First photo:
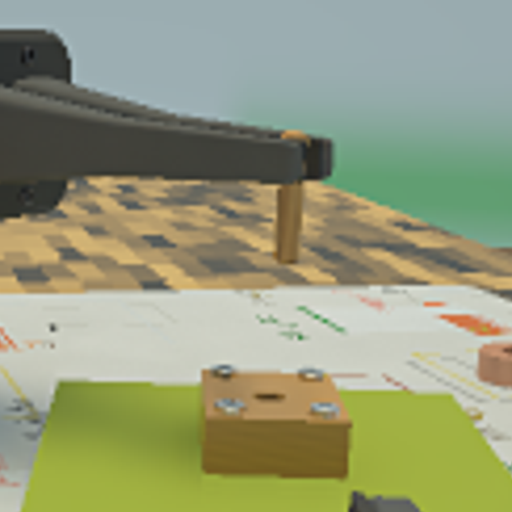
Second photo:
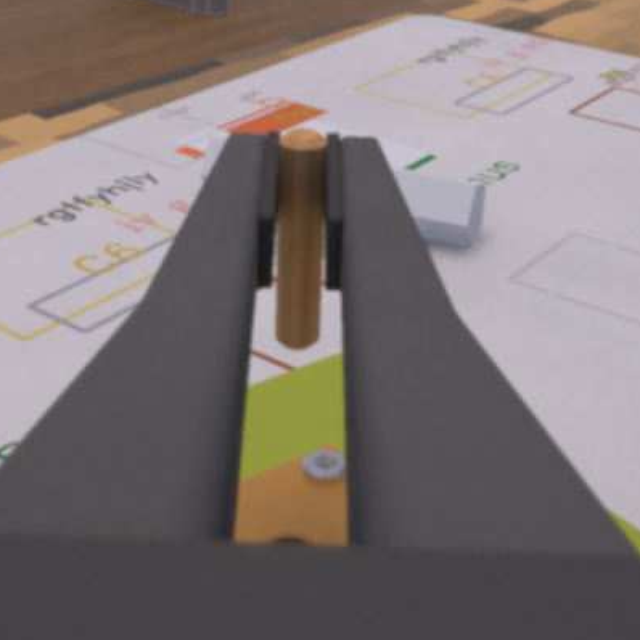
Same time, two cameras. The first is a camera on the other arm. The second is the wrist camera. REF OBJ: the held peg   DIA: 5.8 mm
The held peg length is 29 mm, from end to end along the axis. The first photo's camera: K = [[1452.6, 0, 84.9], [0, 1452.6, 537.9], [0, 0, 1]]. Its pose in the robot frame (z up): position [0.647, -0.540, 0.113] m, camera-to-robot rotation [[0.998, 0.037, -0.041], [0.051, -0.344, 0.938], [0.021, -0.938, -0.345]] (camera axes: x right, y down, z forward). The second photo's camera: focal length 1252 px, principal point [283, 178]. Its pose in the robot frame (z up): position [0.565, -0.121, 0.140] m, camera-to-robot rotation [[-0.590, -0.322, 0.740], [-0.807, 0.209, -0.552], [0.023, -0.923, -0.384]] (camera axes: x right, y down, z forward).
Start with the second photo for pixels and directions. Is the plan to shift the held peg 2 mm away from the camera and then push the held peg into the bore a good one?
No. That move goes the wrong way. Shift the held peg 2 mm towards the camera. Then slide it straight in.
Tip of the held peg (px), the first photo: [286, 263]
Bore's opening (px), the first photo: [268, 396]
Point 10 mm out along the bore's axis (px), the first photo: [271, 354]
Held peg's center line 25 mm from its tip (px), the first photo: [293, 149]
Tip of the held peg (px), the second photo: [297, 342]
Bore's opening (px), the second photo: [289, 551]
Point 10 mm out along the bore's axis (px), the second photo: [291, 491]
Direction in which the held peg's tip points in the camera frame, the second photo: [-0.02, 0.92, 0.38]
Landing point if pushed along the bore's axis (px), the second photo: [290, 540]
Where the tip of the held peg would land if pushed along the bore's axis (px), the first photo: [276, 398]
